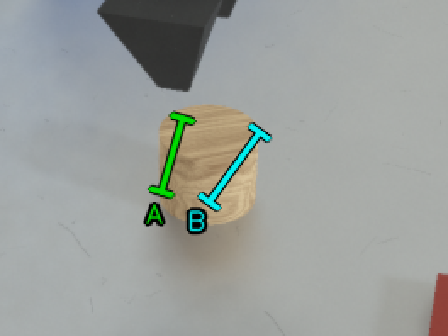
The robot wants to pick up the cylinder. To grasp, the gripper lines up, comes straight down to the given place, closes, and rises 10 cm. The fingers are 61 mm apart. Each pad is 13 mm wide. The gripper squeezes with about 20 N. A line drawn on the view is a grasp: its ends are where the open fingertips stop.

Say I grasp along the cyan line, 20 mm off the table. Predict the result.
It's held firmly, and lifts cleanly.
